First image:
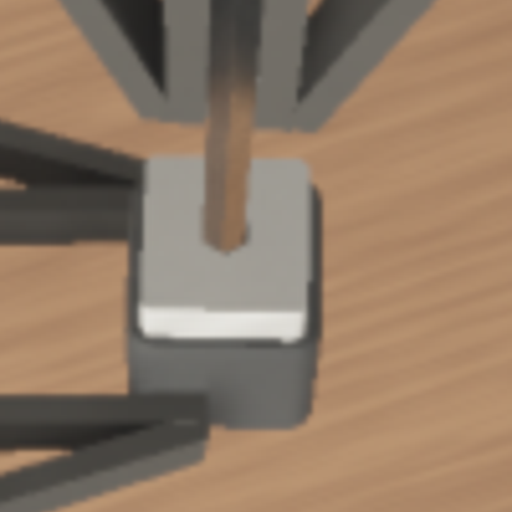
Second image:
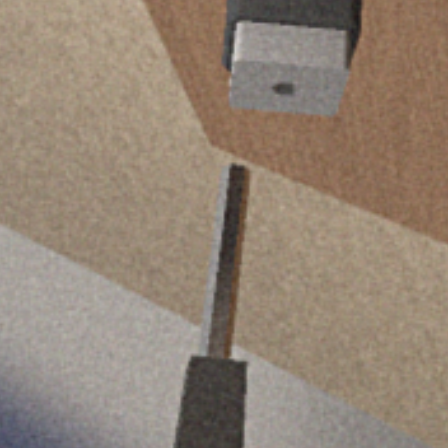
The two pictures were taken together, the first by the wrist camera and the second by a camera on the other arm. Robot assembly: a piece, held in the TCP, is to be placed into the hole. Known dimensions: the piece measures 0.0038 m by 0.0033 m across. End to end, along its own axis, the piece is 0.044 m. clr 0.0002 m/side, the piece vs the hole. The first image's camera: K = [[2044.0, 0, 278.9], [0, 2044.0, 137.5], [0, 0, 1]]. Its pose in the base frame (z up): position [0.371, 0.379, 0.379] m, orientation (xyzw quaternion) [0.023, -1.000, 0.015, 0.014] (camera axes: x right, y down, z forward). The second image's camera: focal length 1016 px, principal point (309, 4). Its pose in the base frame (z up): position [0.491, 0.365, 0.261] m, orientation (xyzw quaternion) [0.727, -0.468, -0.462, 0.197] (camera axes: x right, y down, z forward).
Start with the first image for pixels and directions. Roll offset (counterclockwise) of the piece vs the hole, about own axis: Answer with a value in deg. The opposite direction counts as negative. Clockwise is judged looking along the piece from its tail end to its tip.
-2.5

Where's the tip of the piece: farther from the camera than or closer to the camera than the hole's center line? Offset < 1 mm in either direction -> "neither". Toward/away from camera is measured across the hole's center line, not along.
closer

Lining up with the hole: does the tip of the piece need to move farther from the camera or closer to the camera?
farther

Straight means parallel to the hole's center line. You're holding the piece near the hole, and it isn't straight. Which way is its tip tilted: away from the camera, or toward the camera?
away

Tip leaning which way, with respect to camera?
Away from the camera.
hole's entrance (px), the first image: (225, 232)
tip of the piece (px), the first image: (223, 233)
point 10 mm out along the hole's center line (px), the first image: (227, 177)
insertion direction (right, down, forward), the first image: [-0.04, 0.48, 0.87]
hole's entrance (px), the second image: (287, 89)
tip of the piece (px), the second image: (236, 167)
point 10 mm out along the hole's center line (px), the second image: (283, 160)
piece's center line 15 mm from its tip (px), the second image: (222, 288)
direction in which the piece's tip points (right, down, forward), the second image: [0.08, -0.86, 0.51]
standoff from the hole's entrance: 11.6 mm
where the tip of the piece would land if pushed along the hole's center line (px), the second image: (243, 84)
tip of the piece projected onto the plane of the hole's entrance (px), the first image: (222, 294)

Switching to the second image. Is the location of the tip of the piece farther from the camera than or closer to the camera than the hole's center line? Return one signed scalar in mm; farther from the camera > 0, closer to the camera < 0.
-0.5

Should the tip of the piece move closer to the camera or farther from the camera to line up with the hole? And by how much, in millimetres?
0.5 mm farther

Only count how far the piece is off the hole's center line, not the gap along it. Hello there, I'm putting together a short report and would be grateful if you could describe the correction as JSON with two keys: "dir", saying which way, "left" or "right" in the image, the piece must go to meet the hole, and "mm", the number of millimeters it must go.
{"dir": "right", "mm": 5.8}
